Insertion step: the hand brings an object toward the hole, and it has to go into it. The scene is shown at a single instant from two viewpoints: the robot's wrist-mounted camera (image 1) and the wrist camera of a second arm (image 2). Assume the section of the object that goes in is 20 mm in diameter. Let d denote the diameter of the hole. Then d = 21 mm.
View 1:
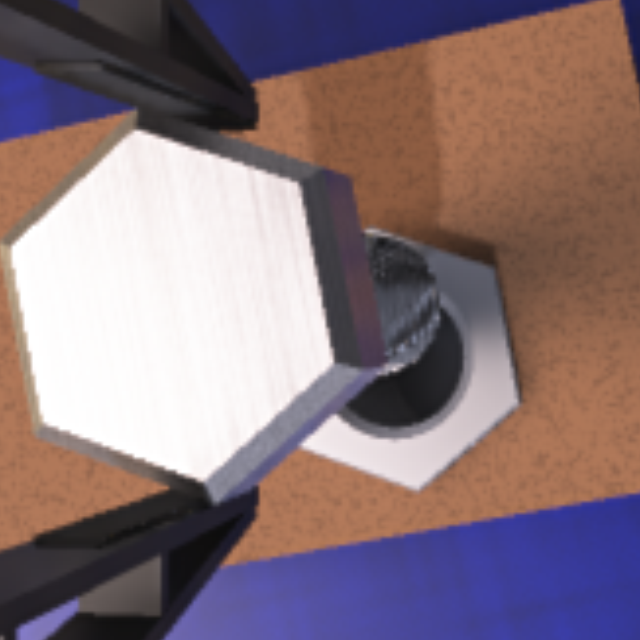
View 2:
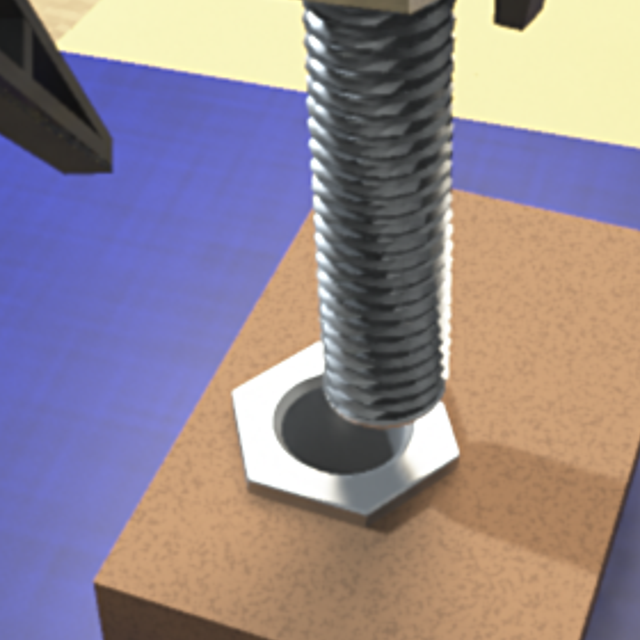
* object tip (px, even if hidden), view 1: (375, 304)
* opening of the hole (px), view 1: (393, 357)
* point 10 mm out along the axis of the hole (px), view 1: (379, 355)
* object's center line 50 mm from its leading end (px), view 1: (284, 304)
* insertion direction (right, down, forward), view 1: [0.21, 0.07, 0.98]
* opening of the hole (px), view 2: (343, 421)
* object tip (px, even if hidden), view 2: (385, 388)
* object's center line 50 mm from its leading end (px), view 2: (380, 120)
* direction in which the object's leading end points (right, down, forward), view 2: [0.09, 0.69, 0.72]
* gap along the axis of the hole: 11.6 mm
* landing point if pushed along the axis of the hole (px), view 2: (381, 437)
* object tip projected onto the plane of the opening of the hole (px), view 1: (391, 309)

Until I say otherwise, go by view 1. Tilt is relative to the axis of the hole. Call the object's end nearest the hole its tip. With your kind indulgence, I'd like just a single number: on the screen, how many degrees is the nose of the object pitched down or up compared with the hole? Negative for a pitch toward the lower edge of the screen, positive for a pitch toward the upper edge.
+4°

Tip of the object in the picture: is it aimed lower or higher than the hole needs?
higher

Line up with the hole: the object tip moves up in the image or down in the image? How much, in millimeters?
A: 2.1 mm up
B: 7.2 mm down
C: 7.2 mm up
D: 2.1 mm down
B

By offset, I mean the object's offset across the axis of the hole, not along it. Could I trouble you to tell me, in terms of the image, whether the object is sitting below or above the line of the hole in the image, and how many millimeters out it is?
Above, 7.2 mm

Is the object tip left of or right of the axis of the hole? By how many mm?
left, 0.3 mm

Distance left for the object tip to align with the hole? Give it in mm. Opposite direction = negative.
-0.3

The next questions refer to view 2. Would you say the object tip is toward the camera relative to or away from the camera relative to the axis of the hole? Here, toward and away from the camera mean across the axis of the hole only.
toward

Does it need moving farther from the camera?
Yes.
